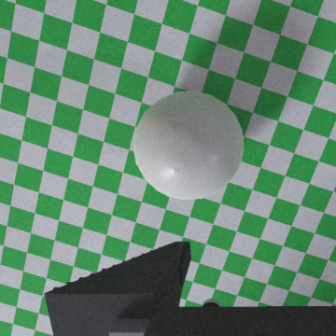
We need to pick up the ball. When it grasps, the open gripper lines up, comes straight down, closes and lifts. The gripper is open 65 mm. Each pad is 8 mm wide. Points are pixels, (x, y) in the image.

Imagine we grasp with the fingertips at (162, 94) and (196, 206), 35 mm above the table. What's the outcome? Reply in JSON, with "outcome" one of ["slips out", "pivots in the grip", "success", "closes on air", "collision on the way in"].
{"outcome": "success"}
